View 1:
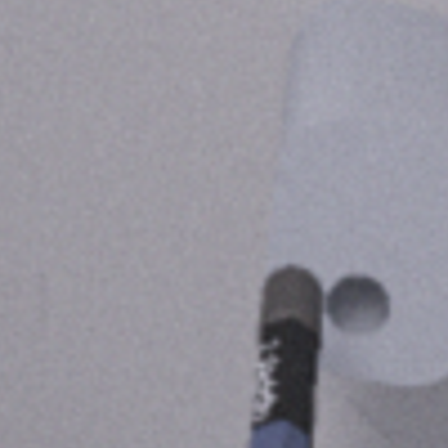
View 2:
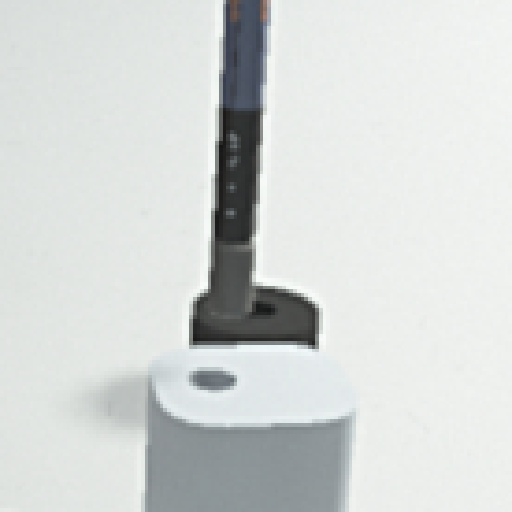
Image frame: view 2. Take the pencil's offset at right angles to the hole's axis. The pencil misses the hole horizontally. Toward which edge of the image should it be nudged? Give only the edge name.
left

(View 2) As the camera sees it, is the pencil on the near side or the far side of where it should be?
the far side

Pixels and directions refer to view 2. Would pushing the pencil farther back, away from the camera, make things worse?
Yes
